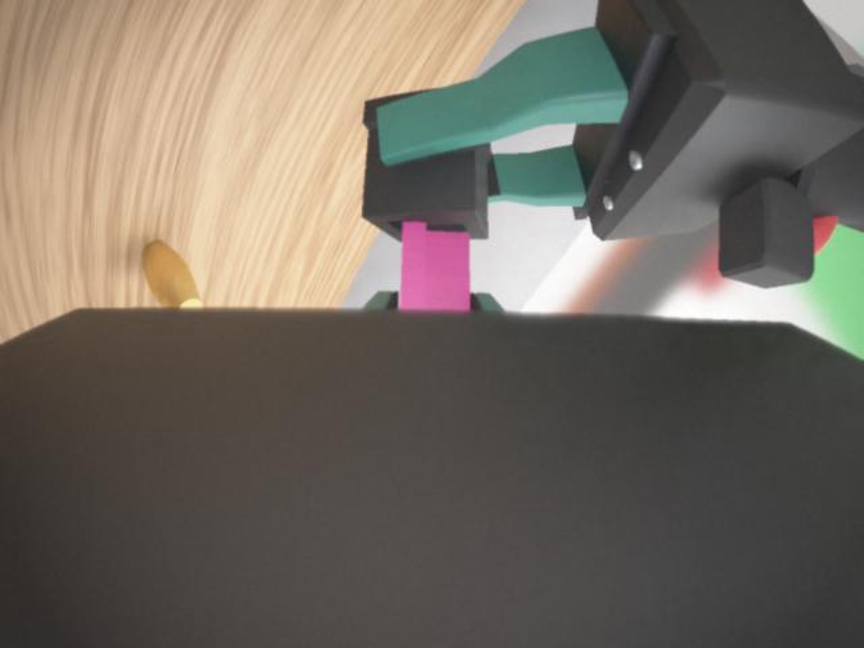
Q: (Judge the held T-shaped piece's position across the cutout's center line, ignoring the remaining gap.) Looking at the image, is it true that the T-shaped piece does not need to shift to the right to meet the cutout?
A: Yes

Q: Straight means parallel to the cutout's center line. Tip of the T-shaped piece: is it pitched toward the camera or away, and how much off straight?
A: Away, 6°

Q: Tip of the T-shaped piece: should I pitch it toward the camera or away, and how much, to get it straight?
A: Toward, 6°

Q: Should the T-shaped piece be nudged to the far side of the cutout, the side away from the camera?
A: No

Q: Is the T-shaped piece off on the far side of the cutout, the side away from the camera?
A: Yes

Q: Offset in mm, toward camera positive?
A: -2.8 mm

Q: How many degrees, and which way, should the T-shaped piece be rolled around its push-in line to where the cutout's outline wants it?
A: 20° counterclockwise.

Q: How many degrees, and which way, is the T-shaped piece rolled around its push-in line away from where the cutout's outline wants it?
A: 20° clockwise.
